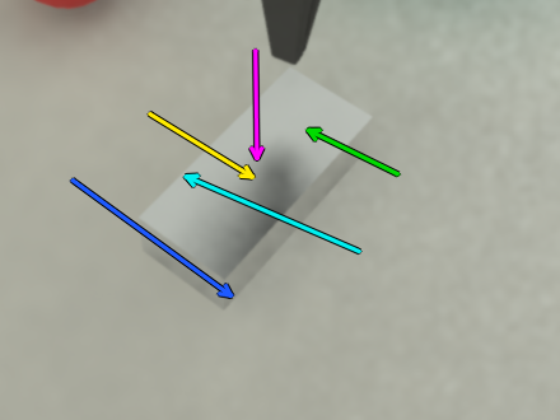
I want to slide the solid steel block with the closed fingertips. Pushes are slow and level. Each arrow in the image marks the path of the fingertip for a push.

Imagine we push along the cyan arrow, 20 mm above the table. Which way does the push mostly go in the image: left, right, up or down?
left

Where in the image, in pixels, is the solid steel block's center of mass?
(258, 183)

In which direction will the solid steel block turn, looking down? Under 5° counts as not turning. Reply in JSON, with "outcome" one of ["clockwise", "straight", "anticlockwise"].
{"outcome": "clockwise"}
